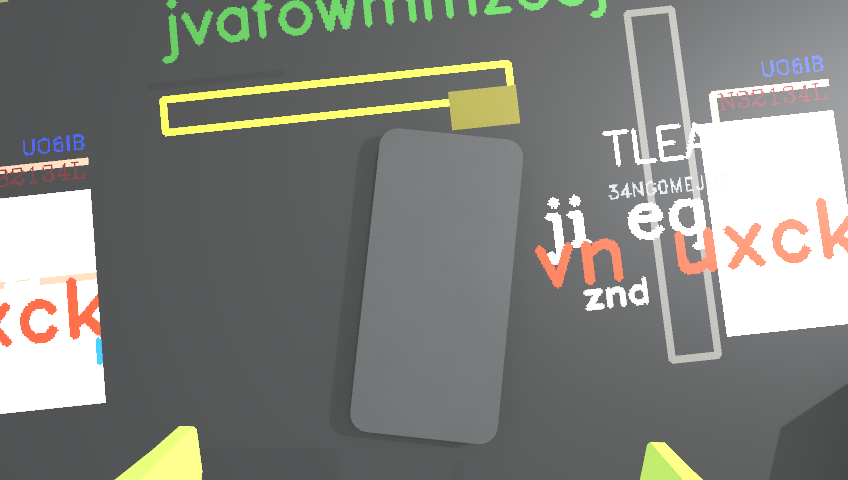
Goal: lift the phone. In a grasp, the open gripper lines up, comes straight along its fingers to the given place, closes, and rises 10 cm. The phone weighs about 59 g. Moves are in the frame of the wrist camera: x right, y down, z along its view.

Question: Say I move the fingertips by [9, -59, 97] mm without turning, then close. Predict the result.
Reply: The fingers miss it, and close on air.
